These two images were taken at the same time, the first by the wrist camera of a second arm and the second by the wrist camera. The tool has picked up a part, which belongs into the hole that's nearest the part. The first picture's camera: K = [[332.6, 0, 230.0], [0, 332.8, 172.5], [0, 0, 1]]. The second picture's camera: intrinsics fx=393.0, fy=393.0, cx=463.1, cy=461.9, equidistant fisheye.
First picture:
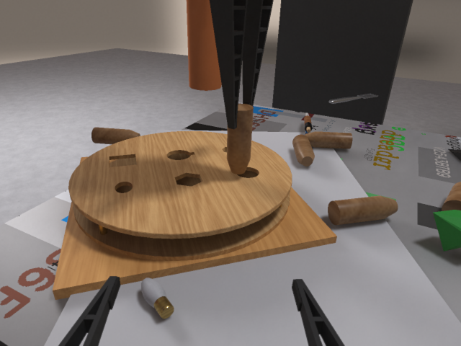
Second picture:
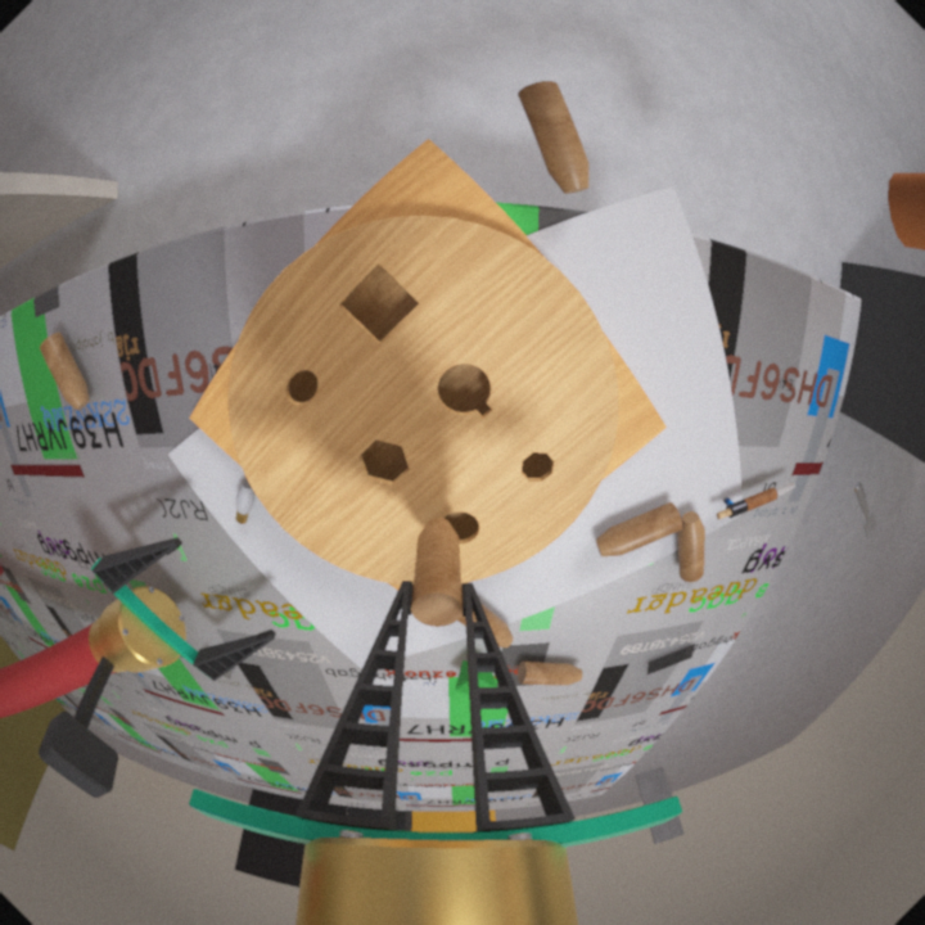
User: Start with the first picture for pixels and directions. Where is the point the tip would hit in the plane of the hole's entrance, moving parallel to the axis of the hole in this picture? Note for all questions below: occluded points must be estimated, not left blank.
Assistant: (237, 176)
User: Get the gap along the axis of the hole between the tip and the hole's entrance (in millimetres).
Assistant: 4.7
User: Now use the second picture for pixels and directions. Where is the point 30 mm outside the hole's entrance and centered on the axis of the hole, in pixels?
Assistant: (461, 567)
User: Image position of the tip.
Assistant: (438, 527)
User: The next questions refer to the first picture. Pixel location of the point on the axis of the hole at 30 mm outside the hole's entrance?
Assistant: (249, 139)
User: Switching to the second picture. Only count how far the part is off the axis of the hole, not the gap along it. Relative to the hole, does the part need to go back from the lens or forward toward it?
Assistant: Back from the lens, 4.2 mm.
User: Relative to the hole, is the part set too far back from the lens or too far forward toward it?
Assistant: Too far forward toward the lens, 4.2 mm.
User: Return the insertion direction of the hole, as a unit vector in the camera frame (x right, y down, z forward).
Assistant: [-0.04, -0.45, 0.89]
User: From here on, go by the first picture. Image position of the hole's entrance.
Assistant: (247, 172)
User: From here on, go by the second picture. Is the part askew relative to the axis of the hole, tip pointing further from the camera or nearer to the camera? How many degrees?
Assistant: 0.0°
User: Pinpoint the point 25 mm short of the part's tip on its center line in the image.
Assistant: (437, 560)
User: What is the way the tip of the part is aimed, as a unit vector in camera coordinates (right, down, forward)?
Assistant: [-0.04, -0.45, 0.89]
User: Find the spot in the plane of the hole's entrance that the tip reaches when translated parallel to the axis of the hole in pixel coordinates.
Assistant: (438, 521)
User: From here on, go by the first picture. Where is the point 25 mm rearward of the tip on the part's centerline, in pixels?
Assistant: (239, 143)
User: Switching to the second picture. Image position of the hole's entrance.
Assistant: (459, 528)
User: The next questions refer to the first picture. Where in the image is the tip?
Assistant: (238, 171)
